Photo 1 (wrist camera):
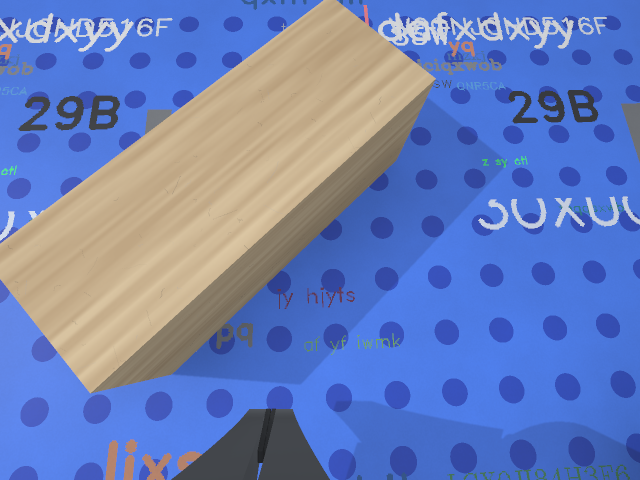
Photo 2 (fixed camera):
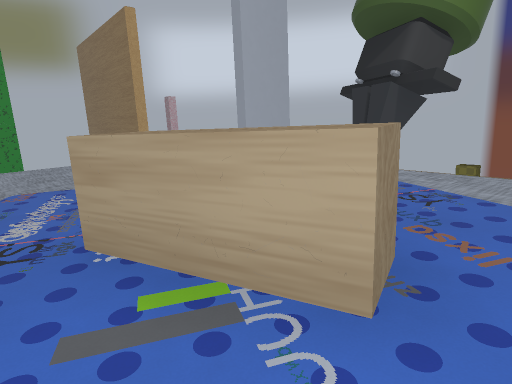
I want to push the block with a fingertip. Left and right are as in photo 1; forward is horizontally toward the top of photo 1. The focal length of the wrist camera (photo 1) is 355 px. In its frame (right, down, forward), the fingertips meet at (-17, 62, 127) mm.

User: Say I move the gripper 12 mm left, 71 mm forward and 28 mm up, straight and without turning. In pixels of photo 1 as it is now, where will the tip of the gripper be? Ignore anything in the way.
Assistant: (235, 199)

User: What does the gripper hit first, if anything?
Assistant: The block
